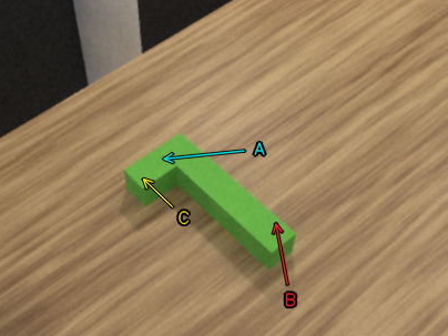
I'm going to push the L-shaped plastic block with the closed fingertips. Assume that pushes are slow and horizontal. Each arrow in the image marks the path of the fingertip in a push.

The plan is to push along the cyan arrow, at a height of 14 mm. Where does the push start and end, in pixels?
From (244, 150) to (164, 158)

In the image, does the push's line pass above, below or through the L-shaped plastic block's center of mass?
Above it

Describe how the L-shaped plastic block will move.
It slides, and turns counterclockwise by about 20° (seen from above).
